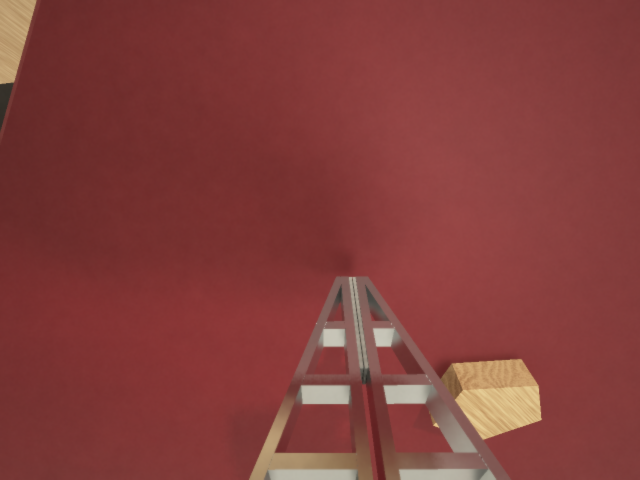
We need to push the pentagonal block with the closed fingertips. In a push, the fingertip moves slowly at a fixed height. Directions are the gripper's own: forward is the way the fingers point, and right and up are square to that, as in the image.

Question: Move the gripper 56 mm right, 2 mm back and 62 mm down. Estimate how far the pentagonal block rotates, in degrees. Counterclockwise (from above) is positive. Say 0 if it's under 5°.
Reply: 0
